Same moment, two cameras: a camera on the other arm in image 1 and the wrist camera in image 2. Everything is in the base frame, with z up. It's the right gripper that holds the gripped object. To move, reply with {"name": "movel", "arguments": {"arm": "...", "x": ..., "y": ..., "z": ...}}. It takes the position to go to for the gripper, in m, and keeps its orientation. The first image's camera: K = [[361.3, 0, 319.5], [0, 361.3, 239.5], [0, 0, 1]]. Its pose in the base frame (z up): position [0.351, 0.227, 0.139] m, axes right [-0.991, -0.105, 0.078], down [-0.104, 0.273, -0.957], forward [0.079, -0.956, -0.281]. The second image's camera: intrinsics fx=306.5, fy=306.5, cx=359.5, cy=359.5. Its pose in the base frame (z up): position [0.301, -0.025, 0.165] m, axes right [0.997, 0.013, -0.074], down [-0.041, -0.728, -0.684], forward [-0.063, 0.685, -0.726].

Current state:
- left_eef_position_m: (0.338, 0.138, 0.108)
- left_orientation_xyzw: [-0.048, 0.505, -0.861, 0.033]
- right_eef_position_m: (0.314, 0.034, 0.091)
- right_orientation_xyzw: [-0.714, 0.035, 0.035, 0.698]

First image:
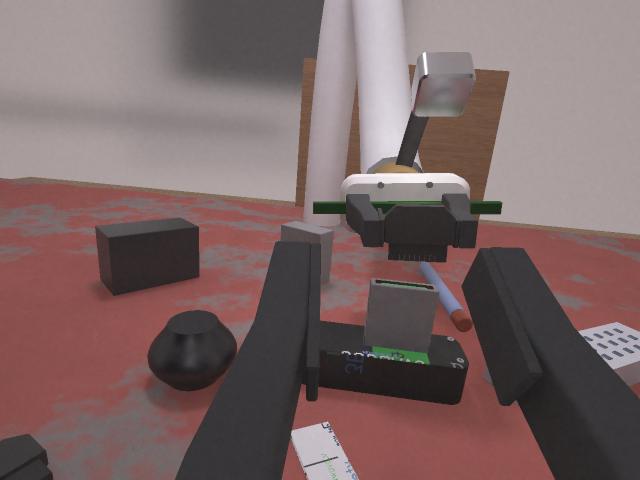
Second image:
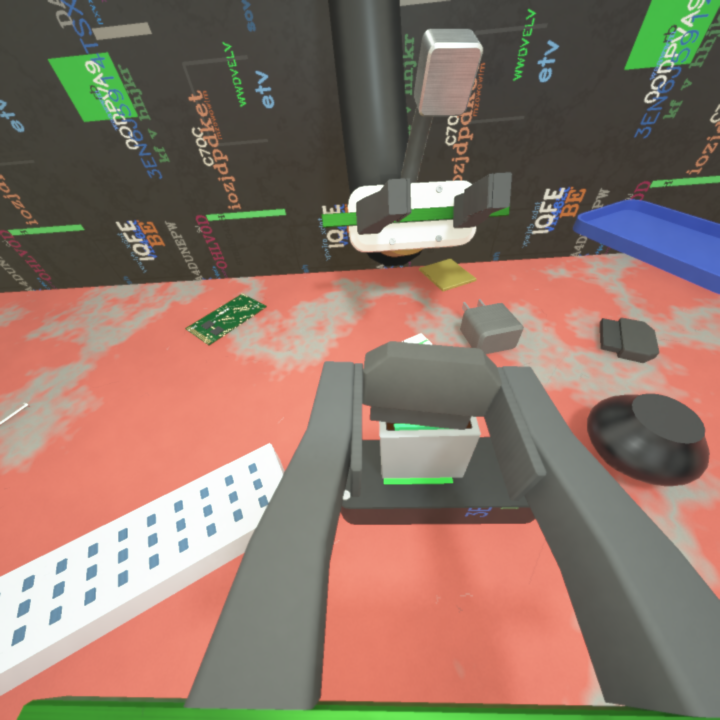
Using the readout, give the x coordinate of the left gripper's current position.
0.338 m

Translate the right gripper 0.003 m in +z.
{"name": "movel", "arguments": {"arm": "right", "x": 0.314, "y": 0.034, "z": 0.094}}
